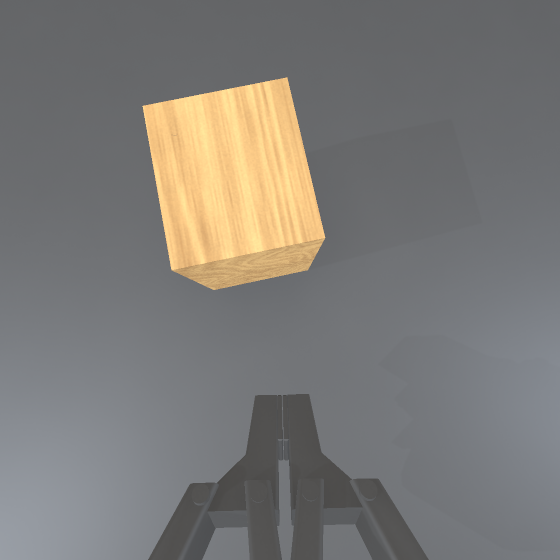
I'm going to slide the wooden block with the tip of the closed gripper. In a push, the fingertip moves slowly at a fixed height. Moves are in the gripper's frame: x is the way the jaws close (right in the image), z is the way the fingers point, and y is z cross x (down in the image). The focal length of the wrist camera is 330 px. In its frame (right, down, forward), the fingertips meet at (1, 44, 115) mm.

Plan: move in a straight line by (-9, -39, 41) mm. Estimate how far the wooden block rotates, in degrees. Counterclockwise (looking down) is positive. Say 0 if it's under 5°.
0

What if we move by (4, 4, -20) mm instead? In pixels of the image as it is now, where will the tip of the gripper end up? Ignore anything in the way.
(297, 472)

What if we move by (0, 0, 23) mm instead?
(281, 352)
